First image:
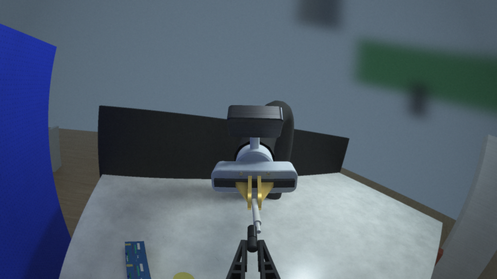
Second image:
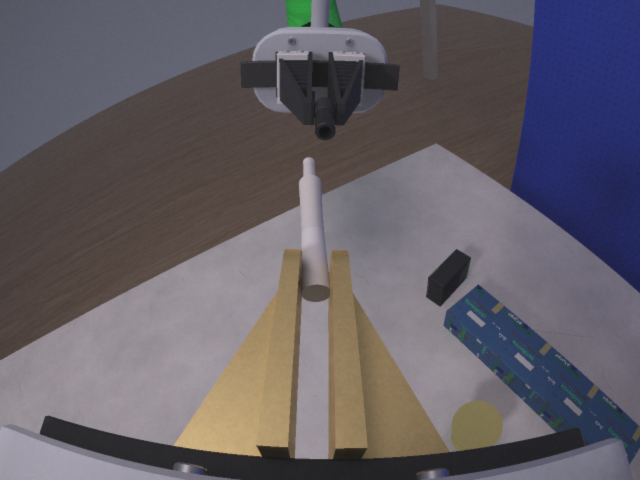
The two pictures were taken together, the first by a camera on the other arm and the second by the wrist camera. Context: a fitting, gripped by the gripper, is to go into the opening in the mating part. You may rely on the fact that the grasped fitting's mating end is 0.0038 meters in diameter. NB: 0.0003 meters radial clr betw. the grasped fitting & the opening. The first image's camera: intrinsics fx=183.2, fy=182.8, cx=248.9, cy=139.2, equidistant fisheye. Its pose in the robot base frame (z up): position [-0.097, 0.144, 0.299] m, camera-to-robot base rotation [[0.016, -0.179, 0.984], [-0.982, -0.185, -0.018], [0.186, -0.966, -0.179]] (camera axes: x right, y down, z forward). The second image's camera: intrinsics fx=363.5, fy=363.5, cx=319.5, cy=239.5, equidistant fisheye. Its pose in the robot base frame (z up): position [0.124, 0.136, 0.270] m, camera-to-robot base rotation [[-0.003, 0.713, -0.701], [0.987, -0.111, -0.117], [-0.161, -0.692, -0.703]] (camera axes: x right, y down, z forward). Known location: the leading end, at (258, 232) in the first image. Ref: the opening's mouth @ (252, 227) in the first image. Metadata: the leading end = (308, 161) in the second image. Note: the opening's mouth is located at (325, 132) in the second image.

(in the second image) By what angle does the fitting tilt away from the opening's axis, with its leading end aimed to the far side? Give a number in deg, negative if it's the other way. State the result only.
-2
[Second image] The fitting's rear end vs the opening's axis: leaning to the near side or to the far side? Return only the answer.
Far side
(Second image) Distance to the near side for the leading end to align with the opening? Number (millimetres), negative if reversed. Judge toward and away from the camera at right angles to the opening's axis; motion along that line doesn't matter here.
9
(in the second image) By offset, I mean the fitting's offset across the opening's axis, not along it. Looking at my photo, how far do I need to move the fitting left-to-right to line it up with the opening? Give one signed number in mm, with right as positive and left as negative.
+6 mm
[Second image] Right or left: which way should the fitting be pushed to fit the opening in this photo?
It should be pushed to the right.
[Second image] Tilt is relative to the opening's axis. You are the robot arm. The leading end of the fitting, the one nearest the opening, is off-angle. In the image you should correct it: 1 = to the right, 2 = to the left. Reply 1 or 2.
1
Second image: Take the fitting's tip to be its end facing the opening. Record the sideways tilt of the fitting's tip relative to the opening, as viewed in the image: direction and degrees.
Left, 2°
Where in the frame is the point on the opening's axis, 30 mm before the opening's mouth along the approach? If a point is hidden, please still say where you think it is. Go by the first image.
(251, 207)
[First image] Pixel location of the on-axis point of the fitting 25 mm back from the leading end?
(256, 215)
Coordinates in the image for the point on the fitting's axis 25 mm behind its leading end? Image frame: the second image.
(311, 211)
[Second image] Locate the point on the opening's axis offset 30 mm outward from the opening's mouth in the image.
(328, 183)
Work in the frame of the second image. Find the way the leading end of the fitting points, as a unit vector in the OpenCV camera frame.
[-0.05, -0.72, 0.69]
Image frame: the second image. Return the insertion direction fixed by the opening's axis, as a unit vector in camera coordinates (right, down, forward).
[-0.01, -0.70, 0.72]
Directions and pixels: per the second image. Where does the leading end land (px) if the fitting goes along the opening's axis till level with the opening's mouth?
(309, 154)
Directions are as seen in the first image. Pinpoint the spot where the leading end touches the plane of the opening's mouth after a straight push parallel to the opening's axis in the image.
(258, 236)
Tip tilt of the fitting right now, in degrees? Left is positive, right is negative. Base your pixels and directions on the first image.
-2°
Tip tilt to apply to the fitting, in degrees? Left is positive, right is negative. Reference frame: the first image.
+2°
